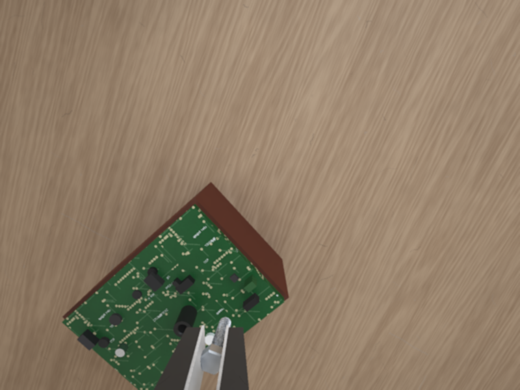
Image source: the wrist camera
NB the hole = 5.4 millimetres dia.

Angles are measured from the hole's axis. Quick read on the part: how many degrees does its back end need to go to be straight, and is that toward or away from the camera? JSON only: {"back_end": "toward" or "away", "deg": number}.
{"back_end": "away", "deg": 5}
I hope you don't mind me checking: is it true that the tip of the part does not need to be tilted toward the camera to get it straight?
No
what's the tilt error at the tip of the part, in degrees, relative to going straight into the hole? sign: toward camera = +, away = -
-5°
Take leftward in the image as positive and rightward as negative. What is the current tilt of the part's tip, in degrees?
-5°
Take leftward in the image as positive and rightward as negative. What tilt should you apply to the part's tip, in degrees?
5°
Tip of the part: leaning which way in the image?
Right
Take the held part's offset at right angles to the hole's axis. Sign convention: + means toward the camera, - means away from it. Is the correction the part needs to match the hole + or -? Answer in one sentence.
The correction is -.
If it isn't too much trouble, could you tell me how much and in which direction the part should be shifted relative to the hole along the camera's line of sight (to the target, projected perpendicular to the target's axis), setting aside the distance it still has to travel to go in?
40 mm away from the camera
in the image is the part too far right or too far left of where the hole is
too far right
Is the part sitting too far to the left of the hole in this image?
No
